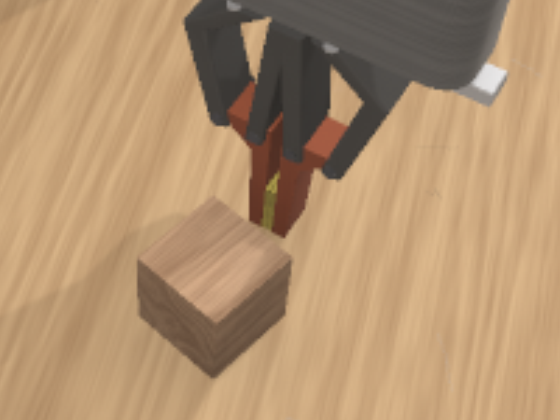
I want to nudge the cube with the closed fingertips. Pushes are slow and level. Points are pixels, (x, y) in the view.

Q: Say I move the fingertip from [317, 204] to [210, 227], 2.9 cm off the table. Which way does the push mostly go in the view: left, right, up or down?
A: left

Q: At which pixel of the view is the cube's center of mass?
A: [213, 287]

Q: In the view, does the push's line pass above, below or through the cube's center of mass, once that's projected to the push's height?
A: Above it

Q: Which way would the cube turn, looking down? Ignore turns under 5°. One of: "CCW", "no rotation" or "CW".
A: CCW
